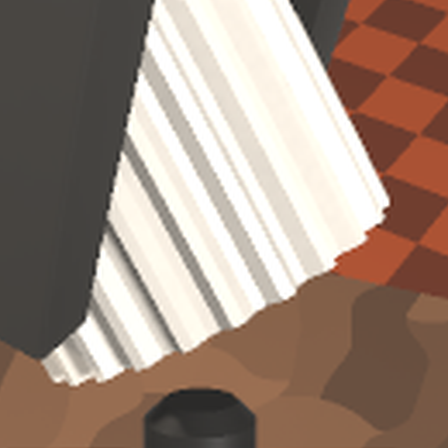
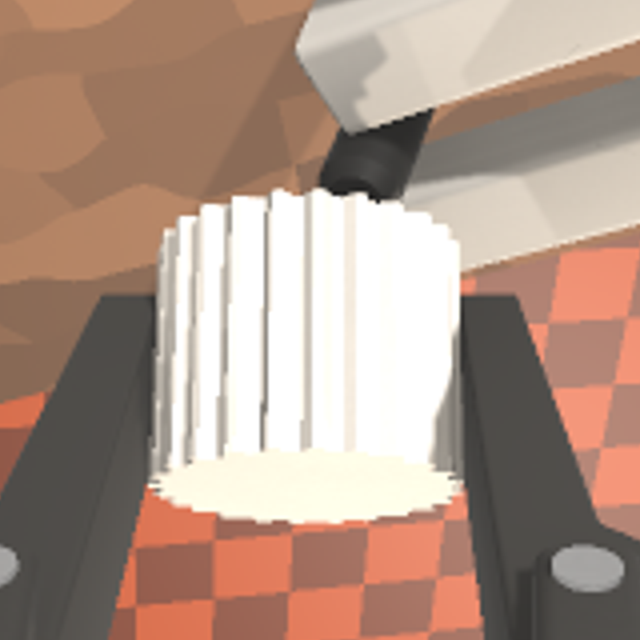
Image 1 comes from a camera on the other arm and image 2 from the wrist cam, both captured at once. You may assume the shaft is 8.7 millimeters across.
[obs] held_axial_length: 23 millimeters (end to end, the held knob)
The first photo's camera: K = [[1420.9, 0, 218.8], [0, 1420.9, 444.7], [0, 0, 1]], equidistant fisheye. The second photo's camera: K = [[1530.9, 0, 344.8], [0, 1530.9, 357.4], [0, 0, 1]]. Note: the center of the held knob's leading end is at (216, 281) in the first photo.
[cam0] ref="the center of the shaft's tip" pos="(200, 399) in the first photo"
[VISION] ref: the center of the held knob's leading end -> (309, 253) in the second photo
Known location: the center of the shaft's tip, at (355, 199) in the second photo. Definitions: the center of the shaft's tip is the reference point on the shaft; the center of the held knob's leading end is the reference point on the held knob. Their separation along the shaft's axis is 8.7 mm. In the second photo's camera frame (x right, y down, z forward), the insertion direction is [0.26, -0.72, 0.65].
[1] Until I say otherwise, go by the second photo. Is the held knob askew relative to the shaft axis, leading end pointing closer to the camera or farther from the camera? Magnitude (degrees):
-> 19° closer
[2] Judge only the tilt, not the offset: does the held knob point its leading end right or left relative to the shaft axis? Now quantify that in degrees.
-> 20° left
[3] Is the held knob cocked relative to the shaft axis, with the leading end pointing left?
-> Yes
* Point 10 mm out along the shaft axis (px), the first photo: (200, 270)
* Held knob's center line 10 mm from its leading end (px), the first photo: (153, 165)
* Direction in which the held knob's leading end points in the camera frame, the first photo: [0.46, 0.83, 0.32]
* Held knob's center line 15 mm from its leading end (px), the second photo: (307, 402)
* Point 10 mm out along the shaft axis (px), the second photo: (328, 267)
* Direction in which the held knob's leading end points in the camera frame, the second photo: [0.00, -0.95, 0.32]
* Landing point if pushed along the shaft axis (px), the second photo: (333, 194)
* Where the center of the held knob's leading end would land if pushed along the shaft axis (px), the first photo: (216, 391)
